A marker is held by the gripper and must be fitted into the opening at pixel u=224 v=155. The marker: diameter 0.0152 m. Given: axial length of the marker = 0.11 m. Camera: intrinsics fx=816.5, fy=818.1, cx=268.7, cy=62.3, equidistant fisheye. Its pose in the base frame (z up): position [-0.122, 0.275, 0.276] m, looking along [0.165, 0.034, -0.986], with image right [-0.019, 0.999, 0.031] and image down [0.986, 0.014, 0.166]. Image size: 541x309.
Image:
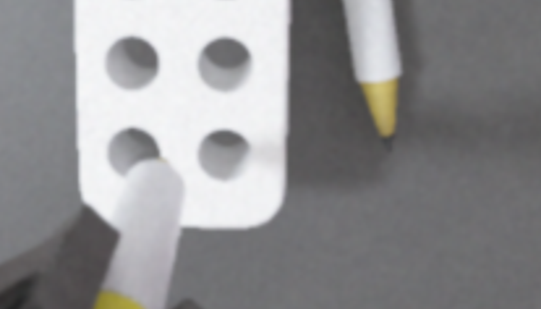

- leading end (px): [165, 159]
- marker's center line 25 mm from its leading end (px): [156, 187]
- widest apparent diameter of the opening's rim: 57 px
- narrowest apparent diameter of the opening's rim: 55 px
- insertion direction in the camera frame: [-0.03, -0.17, 0.99]
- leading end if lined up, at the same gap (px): [223, 170]
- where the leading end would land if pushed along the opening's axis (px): [170, 144]
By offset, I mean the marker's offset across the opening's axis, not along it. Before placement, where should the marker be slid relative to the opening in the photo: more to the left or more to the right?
It should be slid more to the right.
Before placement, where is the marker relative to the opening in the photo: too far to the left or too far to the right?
It's too far to the left.
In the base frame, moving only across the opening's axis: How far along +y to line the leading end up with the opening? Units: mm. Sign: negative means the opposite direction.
15.8
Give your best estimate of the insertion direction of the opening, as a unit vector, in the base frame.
[0.00, 0.00, -1.00]
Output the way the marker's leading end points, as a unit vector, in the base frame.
[0.00, 0.00, -1.00]
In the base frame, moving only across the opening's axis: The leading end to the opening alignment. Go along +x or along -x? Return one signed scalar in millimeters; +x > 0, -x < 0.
3.0
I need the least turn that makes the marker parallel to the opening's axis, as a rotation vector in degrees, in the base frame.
[0, 0, 0]
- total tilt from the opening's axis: 0°
